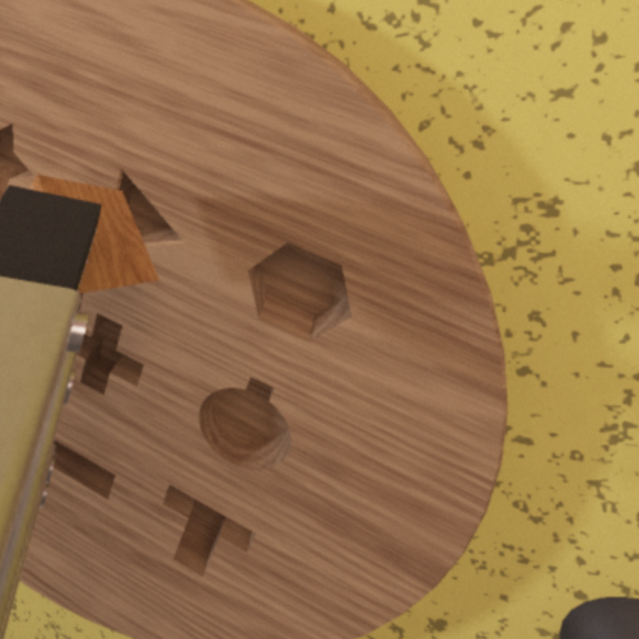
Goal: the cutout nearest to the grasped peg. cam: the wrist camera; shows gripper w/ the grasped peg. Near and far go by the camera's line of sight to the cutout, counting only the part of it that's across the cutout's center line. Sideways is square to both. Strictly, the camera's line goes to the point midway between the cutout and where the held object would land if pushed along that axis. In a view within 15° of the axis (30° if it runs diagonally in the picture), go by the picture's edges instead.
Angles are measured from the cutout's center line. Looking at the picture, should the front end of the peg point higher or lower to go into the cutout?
higher

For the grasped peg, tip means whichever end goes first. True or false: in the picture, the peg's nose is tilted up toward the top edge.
False

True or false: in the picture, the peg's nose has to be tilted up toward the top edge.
True

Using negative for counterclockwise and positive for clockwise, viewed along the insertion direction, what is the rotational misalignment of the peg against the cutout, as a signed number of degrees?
+6°

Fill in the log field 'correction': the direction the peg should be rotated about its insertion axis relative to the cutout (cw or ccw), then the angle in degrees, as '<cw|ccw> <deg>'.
ccw 6

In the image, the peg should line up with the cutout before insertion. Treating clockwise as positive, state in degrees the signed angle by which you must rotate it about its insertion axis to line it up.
-6°

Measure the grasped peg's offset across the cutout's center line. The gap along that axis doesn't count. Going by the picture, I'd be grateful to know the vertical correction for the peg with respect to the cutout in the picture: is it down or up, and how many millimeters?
Up, 2.8 mm

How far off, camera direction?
1.9 mm too close to the camera.

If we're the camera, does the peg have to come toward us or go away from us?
away from us

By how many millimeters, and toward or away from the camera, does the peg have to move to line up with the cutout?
1.9 mm away from the camera.
